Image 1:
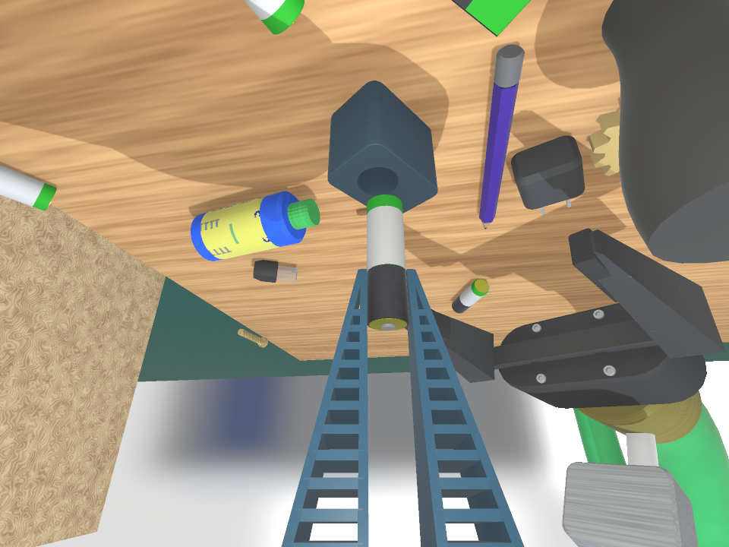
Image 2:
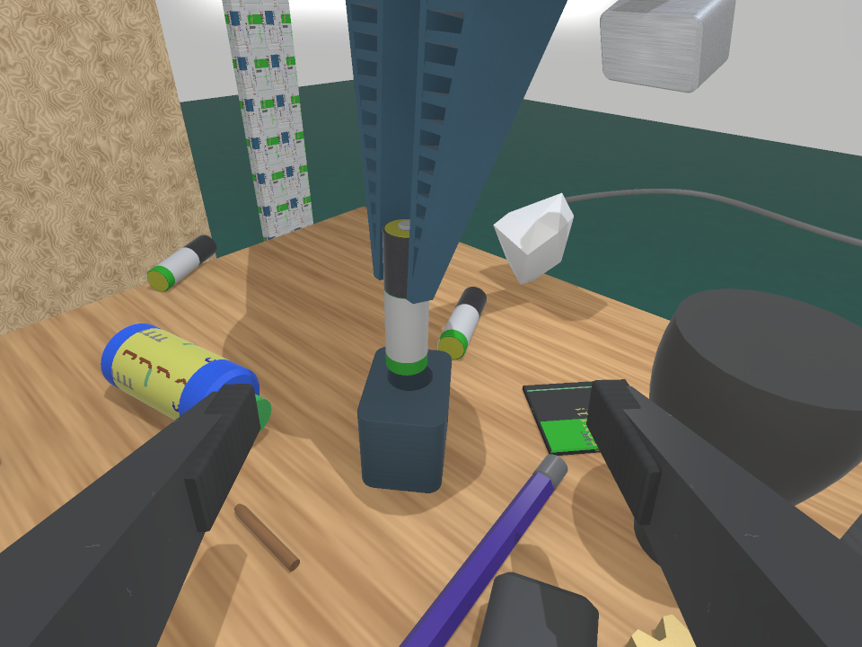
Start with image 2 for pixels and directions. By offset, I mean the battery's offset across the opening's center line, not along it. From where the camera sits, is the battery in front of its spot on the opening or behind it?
in front

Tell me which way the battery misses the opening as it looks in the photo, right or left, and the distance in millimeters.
Left, 1.2 millimeters

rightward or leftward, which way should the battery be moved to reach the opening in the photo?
rightward
